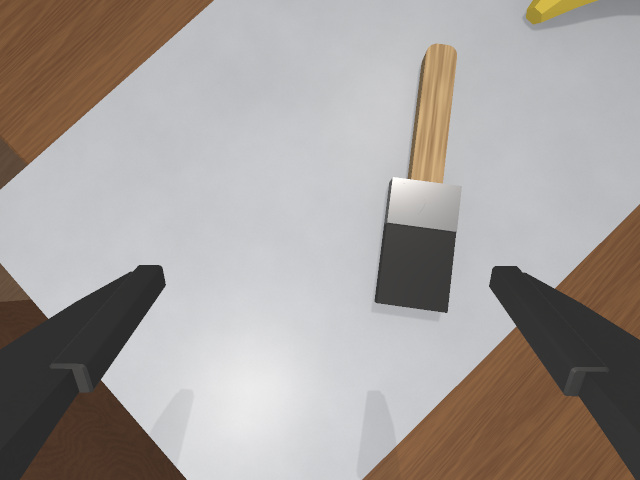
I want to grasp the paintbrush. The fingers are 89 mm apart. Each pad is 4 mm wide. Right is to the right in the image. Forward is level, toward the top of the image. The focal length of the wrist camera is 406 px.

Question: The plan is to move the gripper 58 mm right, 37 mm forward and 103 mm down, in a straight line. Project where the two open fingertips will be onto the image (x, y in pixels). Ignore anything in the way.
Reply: [351, 206] and [519, 206]

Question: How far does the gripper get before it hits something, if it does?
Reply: All the way
